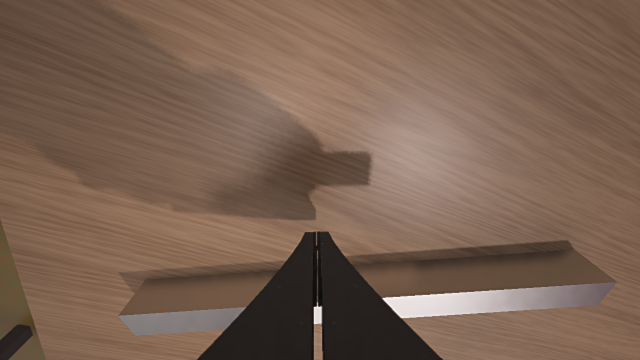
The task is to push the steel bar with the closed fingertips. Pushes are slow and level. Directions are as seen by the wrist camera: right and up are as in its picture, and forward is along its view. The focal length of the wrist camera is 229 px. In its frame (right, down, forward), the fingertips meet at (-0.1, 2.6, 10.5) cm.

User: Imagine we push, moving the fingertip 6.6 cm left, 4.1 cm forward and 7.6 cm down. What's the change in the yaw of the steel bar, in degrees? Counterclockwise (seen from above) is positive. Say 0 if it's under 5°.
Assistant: 19

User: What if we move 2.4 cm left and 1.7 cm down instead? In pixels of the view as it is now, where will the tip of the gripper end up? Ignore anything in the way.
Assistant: (263, 273)

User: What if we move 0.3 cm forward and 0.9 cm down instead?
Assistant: (316, 254)
